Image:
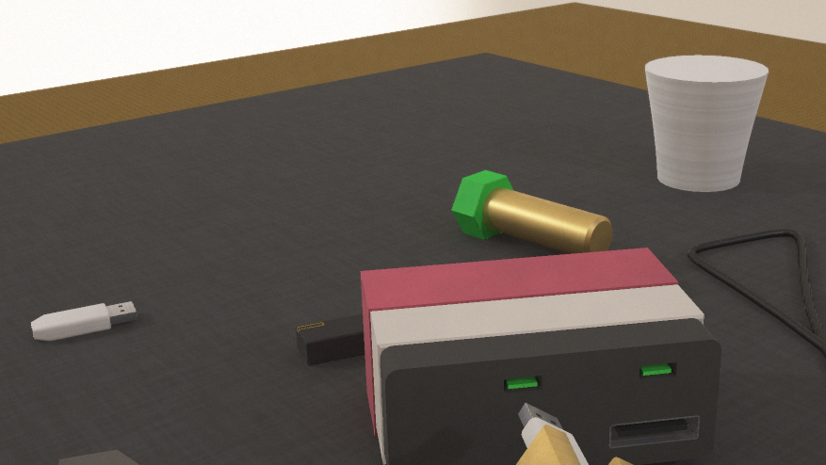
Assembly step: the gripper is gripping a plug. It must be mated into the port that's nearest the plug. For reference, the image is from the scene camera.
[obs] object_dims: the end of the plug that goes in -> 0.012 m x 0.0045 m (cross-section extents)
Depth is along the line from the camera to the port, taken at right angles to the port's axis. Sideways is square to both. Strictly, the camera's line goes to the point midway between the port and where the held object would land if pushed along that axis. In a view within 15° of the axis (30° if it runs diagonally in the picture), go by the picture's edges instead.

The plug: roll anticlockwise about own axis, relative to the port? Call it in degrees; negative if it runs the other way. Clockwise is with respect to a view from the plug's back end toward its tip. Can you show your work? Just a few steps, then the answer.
Across its tip, its midline runs from [533, 422] to [541, 410]
Matched to the port, that would run from [537, 422] to [537, 409]
So it's rolled about 33° clockwise
So: -33

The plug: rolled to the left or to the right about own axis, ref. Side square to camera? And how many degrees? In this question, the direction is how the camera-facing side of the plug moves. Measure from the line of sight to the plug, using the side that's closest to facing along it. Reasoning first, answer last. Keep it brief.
Across its tip, its midline runs from [533, 422] to [541, 410]
Square to the camera, that would run from [530, 419] to [544, 412]
So it's rolled about 34° to the left
So: 34° left
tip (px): [537, 416]
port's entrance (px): [523, 384]
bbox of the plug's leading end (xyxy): [517, 402, 557, 429]
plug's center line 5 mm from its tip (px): [541, 424]
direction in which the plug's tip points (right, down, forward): [-0.16, -0.30, 0.94]
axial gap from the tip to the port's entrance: 19.5 mm
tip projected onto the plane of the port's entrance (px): [523, 384]
